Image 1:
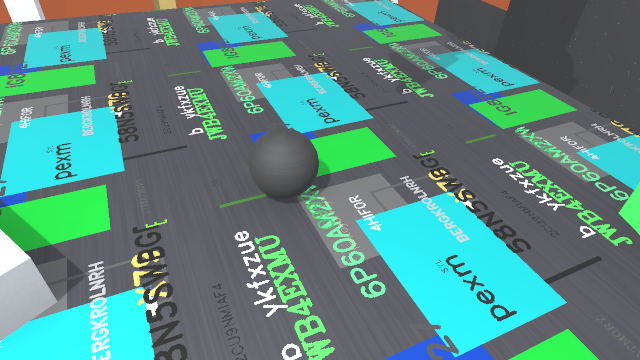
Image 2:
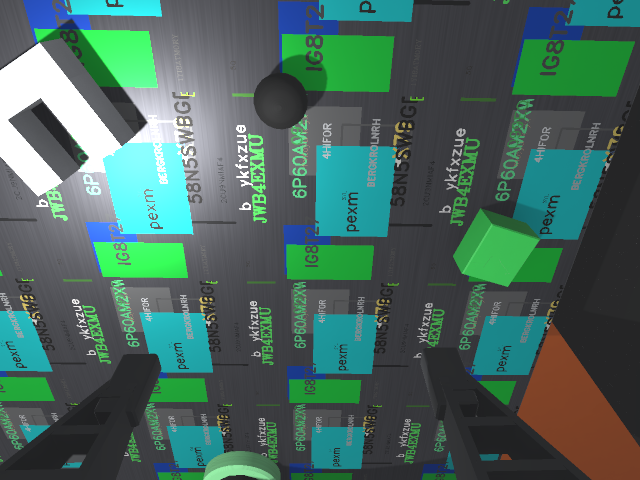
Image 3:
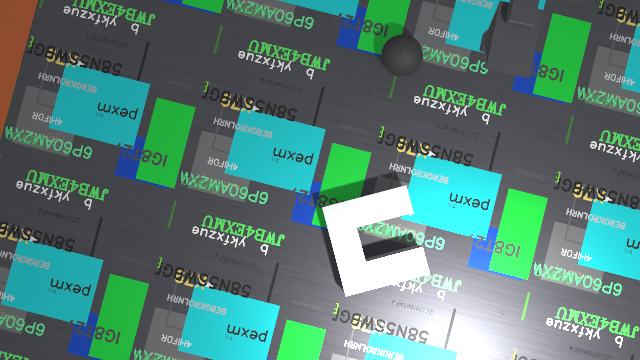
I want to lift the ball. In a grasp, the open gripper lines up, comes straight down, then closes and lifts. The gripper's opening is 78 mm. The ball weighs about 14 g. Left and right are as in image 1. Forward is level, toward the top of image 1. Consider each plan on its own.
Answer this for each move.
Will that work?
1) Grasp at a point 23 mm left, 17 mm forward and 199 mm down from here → Yes
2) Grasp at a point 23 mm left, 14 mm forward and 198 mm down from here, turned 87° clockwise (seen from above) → Yes
